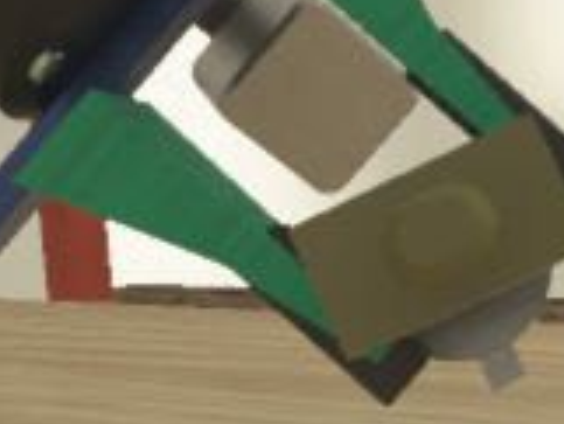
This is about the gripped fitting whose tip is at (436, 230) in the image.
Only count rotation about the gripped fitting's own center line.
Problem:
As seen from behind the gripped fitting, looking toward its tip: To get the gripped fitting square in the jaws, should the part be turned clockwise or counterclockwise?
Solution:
clockwise

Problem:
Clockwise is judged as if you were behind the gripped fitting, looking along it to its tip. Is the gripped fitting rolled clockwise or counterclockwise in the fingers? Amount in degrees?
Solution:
counterclockwise, 23°
